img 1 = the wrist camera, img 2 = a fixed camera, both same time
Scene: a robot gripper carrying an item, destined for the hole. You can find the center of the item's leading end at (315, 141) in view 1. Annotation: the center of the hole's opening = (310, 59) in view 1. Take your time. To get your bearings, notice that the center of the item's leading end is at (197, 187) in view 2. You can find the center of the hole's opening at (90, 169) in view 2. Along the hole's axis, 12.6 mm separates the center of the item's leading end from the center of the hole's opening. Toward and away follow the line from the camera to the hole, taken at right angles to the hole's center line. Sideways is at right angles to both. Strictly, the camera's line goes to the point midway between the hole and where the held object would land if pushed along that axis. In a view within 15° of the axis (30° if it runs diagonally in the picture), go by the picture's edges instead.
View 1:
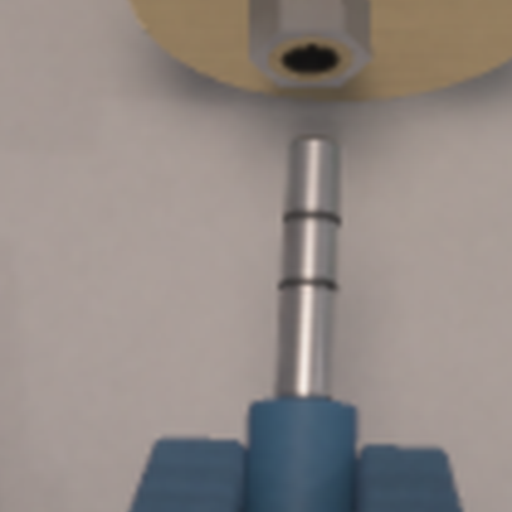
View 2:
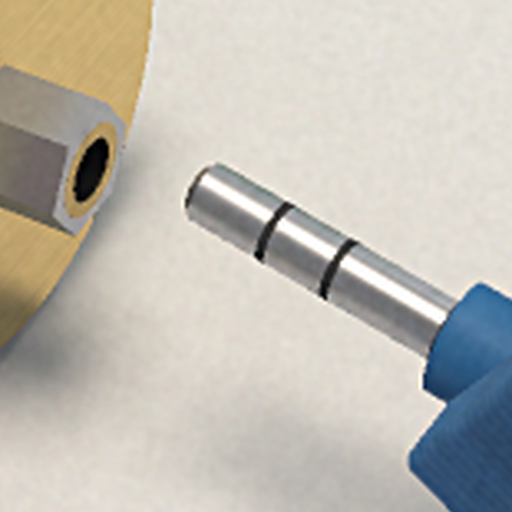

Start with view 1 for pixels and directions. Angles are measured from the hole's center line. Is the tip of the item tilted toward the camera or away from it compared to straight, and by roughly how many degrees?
Toward the camera, 9°
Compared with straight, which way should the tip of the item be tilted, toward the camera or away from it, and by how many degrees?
Away from the camera, 9°
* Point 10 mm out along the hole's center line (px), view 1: (313, 134)
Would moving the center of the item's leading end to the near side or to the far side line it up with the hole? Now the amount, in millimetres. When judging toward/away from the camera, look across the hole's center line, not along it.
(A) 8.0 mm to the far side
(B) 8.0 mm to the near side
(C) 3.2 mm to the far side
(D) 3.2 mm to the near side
C
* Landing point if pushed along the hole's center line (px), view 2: (89, 145)
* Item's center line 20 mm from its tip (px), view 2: (366, 285)
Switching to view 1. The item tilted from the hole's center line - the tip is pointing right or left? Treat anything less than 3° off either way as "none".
Right
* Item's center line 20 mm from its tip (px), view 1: (307, 315)
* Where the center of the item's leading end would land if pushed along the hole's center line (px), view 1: (311, 44)
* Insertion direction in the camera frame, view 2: [-0.89, -0.24, 0.39]
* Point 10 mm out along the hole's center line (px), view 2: (175, 202)
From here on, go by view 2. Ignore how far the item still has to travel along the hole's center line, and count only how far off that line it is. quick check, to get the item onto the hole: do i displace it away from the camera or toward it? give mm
away from the camera, 2.4 mm
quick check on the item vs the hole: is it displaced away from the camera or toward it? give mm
toward the camera, 2.4 mm
